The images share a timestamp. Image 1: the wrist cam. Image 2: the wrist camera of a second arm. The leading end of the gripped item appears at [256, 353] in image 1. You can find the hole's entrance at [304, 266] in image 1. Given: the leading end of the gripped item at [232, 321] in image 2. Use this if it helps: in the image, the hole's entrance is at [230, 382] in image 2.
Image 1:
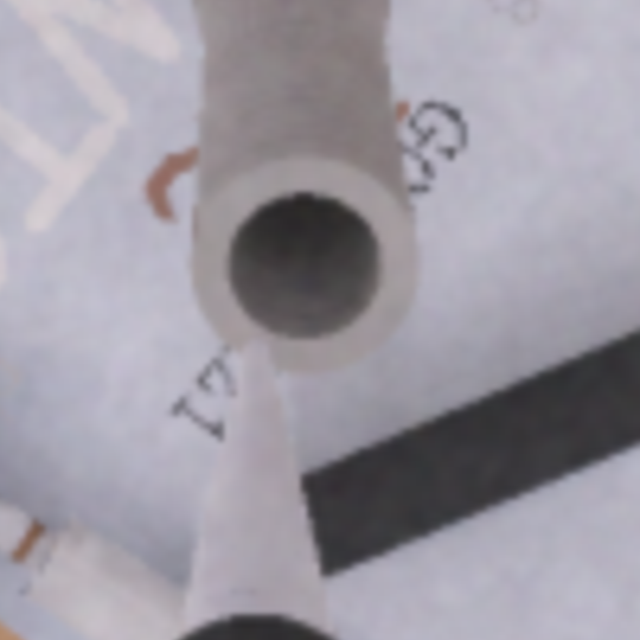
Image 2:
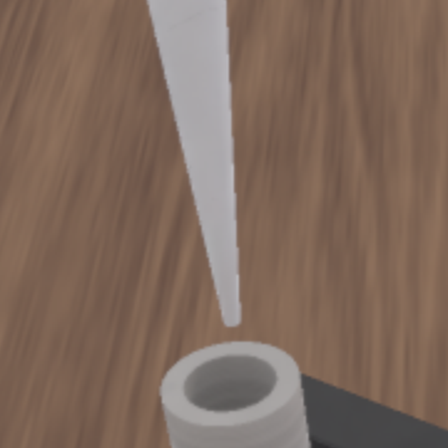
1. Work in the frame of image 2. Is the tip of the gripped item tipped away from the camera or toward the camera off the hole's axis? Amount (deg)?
away, 2.8 deg
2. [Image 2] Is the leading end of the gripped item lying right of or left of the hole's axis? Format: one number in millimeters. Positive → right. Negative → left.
1.3
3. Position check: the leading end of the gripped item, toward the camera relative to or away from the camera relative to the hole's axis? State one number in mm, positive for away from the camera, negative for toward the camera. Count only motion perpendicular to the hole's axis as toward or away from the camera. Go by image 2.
5.2
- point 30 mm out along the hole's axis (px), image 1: [314, 465]
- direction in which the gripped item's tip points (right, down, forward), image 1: [0.00, -0.17, 0.99]
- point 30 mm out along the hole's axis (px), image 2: [187, 135]
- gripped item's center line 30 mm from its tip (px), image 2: [197, 75]
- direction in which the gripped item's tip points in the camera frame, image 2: [0.09, 0.71, 0.69]
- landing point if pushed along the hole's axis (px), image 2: [237, 353]
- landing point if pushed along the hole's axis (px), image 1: [256, 328]
